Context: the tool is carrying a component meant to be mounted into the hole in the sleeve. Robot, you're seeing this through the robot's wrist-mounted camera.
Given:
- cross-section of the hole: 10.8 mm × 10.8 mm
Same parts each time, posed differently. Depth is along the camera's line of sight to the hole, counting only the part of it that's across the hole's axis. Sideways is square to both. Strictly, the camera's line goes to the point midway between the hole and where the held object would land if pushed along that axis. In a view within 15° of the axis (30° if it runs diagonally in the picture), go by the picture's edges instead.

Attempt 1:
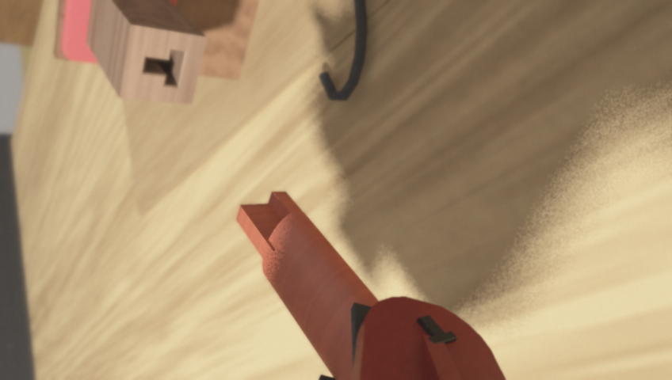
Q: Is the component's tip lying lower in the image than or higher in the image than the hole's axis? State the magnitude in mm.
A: Lower, 2.4 mm
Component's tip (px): (258, 210)

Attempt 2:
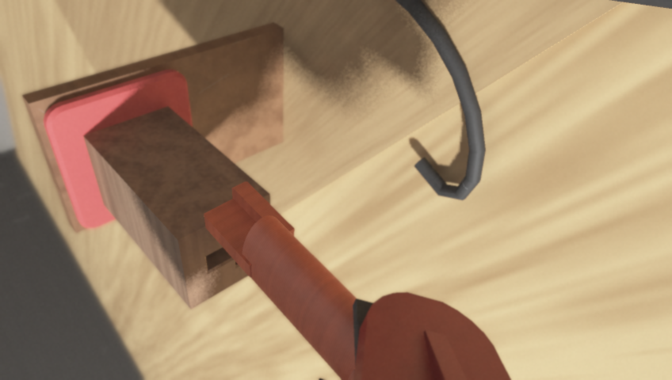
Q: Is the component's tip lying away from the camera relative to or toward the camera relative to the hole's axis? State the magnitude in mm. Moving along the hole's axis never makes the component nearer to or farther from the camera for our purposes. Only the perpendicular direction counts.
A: Toward, 12.0 mm
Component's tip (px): (225, 208)

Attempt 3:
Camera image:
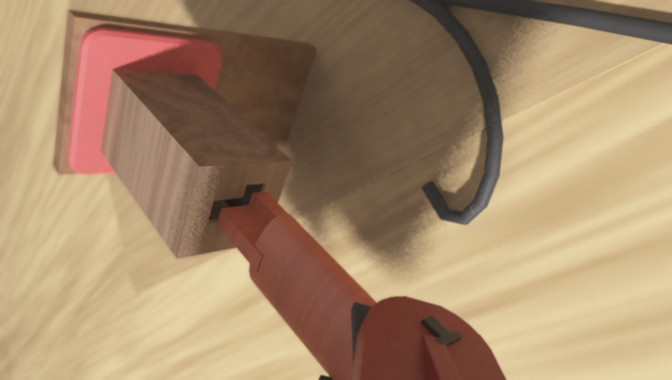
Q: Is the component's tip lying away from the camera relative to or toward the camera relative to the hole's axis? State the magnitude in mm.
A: 0.0 mm
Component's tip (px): (239, 213)

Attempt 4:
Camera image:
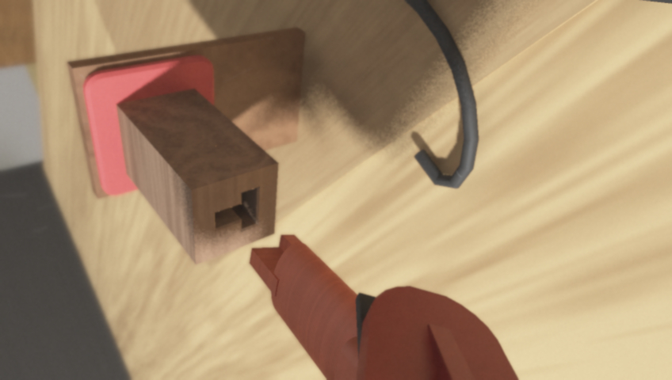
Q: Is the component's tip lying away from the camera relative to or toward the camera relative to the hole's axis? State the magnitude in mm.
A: Away, 4.3 mm
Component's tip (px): (270, 253)

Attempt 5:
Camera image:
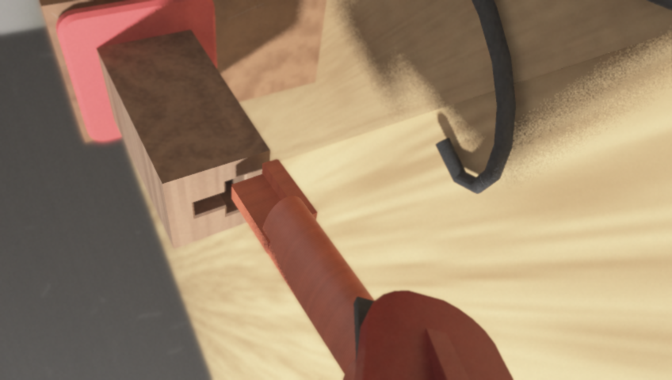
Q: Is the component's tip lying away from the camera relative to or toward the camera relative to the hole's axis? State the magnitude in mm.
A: Toward, 4.5 mm
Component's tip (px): (253, 182)

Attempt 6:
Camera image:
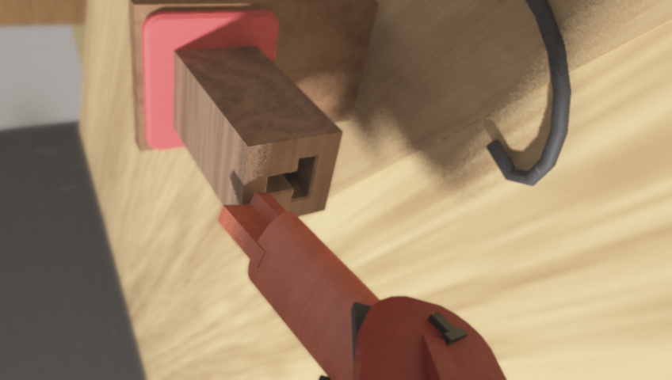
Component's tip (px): (239, 211)

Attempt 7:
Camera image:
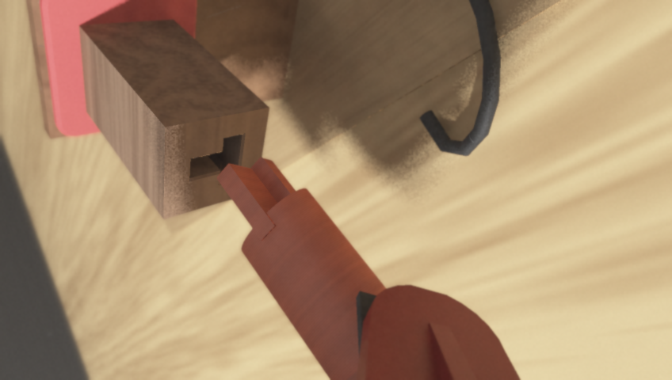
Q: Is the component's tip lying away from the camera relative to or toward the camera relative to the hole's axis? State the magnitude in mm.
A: Toward, 2.4 mm
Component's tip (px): (239, 173)

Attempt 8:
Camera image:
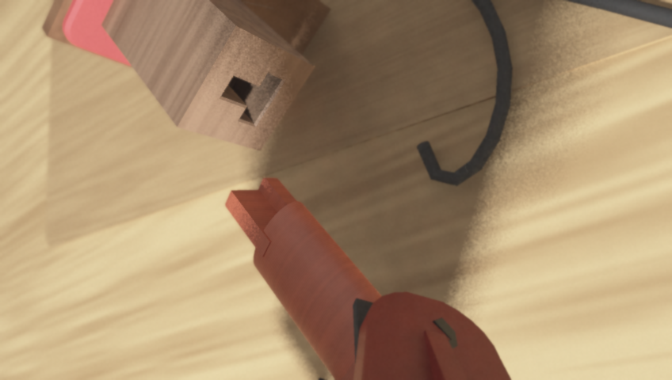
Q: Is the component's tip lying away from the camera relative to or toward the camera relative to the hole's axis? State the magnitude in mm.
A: Away, 10.8 mm
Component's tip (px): (247, 196)
